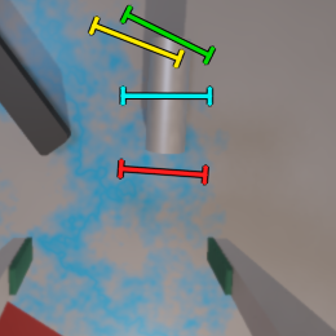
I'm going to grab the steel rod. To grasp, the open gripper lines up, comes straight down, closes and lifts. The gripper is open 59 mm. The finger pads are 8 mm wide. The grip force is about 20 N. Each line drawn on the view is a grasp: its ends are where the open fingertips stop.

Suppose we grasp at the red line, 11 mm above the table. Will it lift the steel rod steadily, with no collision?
No
